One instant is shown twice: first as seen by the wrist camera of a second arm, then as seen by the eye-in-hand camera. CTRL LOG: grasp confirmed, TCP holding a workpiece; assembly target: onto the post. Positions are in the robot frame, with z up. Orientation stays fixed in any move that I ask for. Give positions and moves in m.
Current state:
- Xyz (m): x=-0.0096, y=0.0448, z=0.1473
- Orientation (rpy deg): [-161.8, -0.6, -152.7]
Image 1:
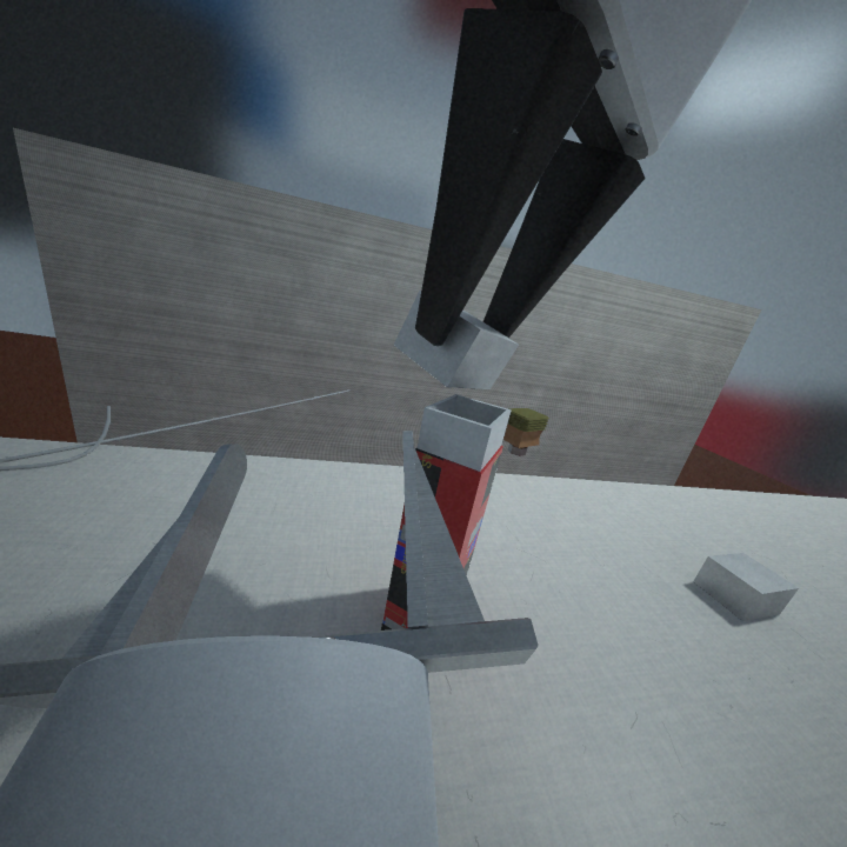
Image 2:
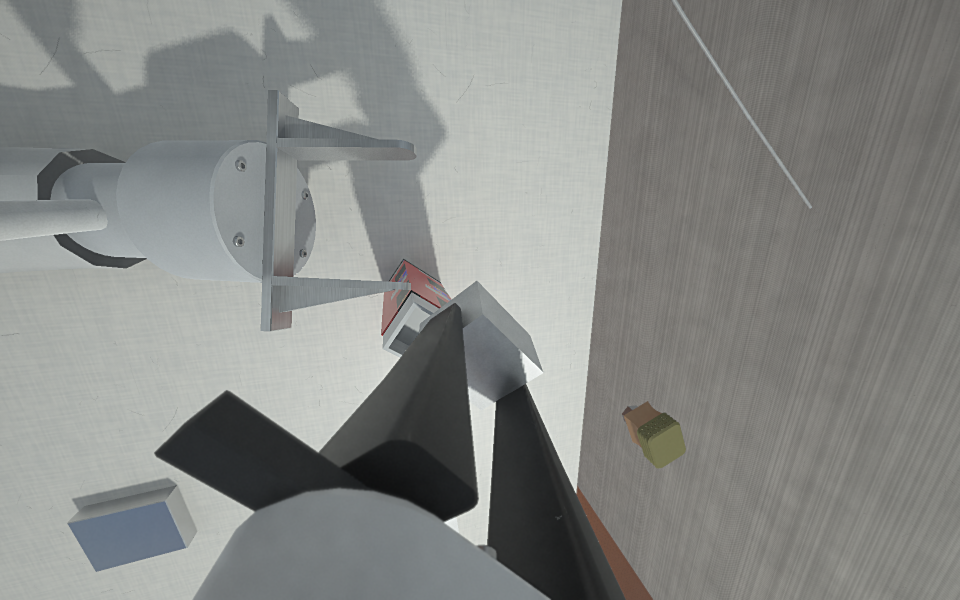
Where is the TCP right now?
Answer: x=-0.0096, y=0.0448, z=0.1473
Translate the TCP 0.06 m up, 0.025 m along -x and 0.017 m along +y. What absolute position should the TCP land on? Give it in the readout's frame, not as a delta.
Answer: x=-0.0346, y=0.0618, z=0.2073
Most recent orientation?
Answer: [-161.8, -0.6, -152.7]
